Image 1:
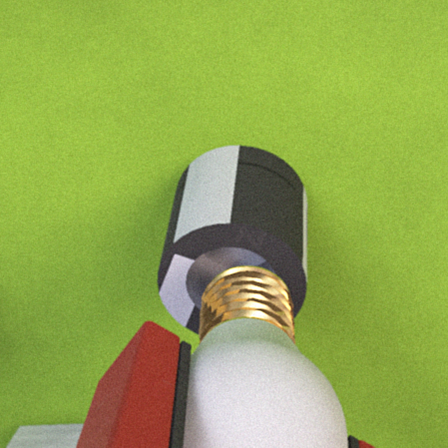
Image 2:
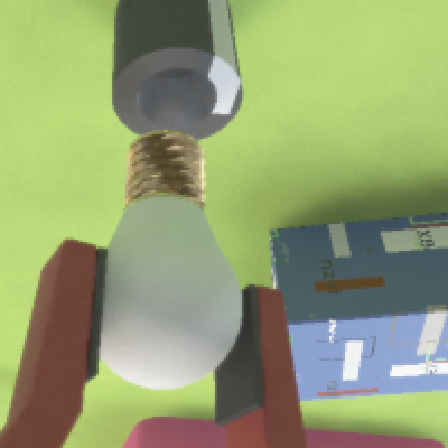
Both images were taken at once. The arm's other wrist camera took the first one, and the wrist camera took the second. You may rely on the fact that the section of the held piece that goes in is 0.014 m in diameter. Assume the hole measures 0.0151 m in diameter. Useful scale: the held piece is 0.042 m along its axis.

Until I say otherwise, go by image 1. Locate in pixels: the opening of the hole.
(231, 284)
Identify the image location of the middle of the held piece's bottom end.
(246, 302)
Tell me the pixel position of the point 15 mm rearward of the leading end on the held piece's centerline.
(247, 365)
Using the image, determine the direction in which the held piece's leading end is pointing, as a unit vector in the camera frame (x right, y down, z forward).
[0.00, -0.37, 0.93]
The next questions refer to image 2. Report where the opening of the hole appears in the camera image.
(177, 98)
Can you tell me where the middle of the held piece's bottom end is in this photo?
(165, 151)
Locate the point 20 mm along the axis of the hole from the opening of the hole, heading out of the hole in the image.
(181, 182)
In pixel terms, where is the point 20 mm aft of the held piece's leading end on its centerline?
(163, 250)
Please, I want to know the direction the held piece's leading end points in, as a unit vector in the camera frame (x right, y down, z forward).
[0.02, -0.79, 0.61]
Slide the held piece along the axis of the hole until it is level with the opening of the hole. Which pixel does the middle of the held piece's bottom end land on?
(164, 116)
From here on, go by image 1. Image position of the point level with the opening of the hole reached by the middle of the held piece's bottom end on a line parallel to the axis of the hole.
(250, 265)
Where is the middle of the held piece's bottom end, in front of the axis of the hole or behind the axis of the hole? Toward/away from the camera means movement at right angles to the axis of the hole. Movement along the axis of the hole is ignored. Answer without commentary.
in front
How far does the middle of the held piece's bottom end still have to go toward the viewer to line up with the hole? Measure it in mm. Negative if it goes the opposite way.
-4
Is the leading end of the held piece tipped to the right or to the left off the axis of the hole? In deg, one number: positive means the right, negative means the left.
-3
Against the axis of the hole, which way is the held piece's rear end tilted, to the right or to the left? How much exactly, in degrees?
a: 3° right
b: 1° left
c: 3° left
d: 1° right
a
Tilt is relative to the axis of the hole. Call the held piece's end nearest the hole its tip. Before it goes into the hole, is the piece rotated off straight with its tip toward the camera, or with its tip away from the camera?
It's rotated with its tip away from the camera.
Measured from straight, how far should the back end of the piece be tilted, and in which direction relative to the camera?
6°, away from the camera
